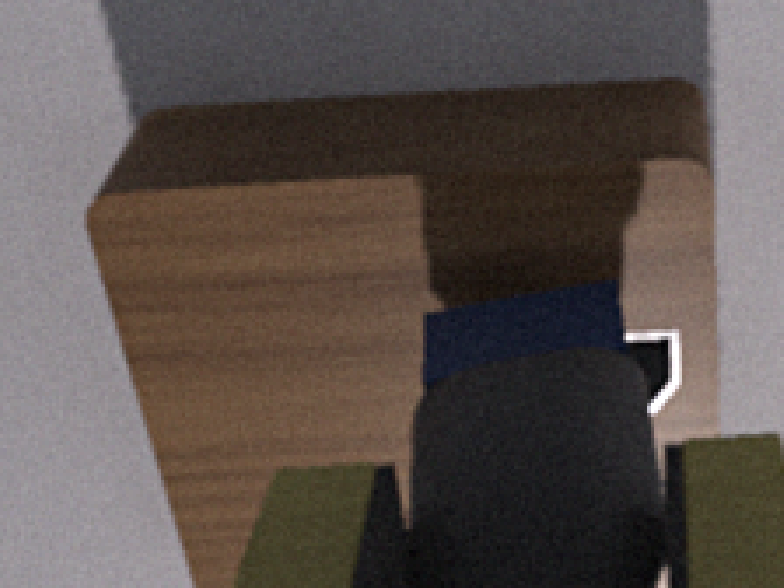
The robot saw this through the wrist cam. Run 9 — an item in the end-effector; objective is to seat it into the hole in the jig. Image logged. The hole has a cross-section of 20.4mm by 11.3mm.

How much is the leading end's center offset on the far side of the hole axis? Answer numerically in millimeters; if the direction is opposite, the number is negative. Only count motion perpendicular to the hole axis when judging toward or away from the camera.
-9.1
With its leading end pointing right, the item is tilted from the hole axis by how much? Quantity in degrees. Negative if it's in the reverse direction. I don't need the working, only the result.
-8
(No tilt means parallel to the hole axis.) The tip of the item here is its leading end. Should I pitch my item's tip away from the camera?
Yes.
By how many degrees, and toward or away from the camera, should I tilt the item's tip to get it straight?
3 degrees, away from the camera.
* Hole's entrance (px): (581, 379)
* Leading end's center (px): (526, 328)
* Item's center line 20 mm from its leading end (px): (538, 527)
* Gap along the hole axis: 1.5 mm
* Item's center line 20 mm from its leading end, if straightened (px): (508, 522)
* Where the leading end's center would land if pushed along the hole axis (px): (527, 317)
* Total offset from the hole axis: 11.1 mm
